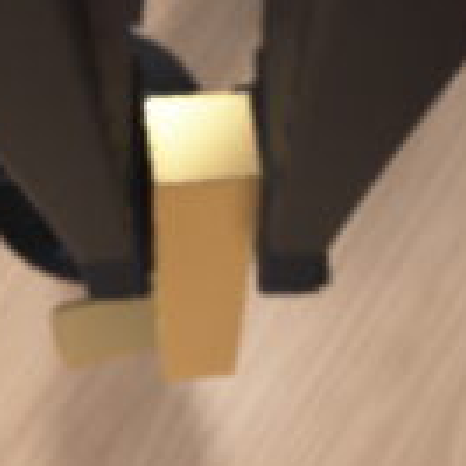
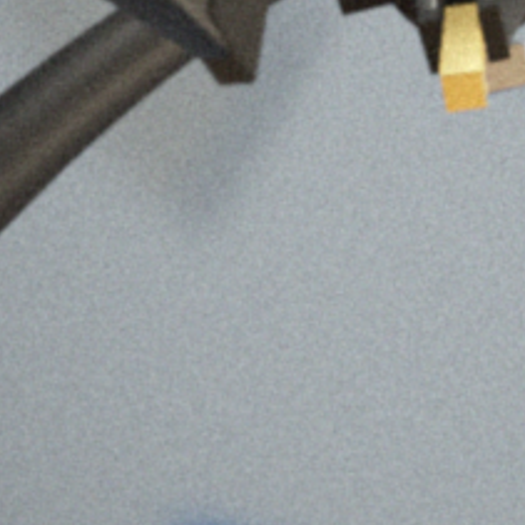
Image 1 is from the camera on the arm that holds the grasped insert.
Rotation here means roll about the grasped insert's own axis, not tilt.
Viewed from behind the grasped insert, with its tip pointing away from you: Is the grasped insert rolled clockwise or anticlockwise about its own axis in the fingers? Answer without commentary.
anticlockwise
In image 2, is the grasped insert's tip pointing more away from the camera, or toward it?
toward
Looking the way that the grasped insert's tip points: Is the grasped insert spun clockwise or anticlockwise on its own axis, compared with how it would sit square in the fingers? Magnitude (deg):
5 degrees anticlockwise
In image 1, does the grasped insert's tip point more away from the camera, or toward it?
away
